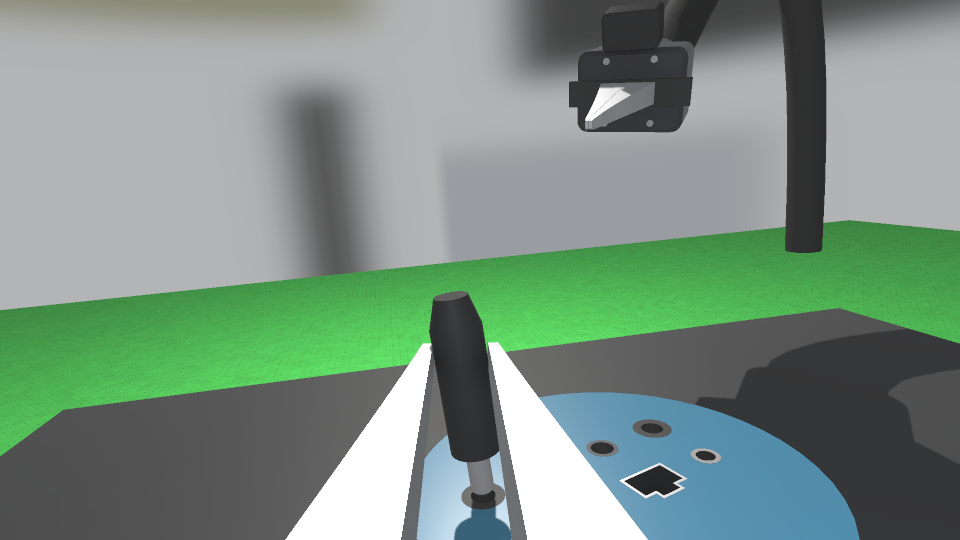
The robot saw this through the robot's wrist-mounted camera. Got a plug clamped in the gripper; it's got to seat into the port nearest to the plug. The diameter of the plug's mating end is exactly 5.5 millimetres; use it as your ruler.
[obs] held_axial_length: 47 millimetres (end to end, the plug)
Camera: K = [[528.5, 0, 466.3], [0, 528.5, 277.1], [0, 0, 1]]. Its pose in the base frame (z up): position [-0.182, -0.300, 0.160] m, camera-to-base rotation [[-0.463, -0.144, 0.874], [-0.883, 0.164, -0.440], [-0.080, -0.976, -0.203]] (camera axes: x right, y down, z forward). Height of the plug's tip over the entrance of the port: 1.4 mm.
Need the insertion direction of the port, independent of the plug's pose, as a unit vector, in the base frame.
[0.00, 0.00, -1.00]
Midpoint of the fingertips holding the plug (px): (460, 352)

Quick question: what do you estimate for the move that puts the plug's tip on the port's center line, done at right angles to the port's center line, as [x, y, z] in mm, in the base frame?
[0.0, 0.1, 0.0]
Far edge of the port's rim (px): (482, 488)
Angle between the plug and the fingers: 90°

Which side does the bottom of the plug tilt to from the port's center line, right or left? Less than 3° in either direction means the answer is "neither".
Right

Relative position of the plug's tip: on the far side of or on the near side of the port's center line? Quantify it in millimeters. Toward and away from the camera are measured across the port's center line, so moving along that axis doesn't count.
0 mm

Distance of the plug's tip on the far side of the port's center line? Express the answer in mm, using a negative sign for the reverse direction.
0
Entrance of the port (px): (483, 495)
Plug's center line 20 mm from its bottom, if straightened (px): (476, 411)
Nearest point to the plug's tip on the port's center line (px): (482, 490)
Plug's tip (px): (483, 490)
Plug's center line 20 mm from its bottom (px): (470, 412)
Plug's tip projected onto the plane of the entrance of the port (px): (483, 495)

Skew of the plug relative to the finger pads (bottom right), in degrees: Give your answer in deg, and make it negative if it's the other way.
8

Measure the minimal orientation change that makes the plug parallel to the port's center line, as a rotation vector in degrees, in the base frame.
[4, -2, 0]

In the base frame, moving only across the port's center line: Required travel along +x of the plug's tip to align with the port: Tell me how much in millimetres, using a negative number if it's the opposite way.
0
